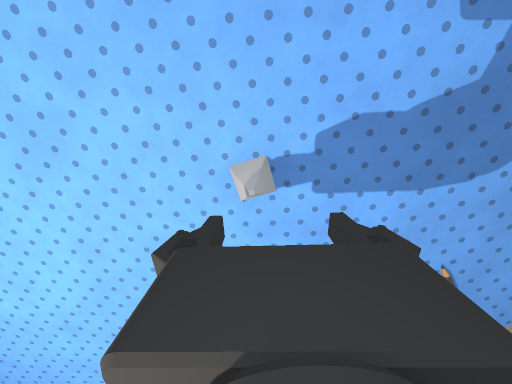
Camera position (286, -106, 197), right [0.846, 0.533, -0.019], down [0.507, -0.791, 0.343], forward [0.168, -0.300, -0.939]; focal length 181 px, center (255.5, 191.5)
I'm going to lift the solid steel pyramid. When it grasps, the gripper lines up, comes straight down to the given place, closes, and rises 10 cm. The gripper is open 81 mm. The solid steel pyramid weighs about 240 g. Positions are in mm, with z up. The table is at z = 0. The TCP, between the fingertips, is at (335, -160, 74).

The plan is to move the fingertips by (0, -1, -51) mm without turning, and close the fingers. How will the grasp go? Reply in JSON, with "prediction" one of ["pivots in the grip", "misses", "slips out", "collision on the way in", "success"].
{"prediction": "slips out"}

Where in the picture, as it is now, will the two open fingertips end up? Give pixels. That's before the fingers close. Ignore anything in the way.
(232, 201) and (310, 199)

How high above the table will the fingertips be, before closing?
23 mm

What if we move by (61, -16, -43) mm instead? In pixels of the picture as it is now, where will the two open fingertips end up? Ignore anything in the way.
(273, 242) and (349, 241)

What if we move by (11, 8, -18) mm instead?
(242, 214) and (337, 212)

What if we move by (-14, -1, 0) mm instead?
(206, 218) and (312, 216)

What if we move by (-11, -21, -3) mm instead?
(200, 236) and (299, 234)
